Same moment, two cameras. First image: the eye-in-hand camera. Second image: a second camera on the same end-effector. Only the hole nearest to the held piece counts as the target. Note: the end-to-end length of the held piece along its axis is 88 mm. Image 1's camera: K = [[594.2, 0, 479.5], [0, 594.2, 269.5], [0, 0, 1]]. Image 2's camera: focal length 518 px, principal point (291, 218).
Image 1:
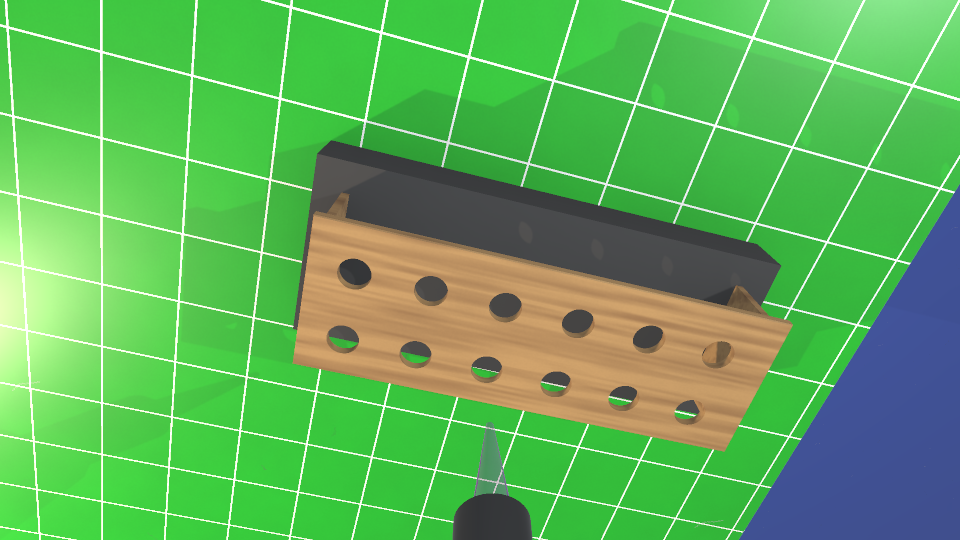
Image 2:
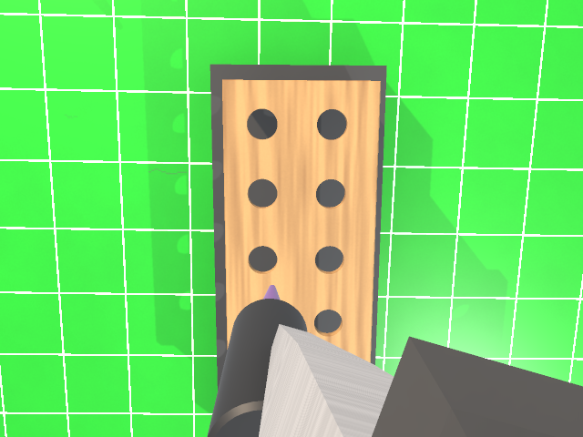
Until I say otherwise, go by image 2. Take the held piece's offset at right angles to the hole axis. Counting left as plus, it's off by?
-4.4 mm

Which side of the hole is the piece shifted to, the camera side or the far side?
The camera side, 0.9 mm.

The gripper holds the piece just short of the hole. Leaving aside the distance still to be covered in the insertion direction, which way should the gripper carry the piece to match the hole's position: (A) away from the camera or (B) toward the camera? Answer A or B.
A

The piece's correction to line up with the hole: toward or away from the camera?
Away
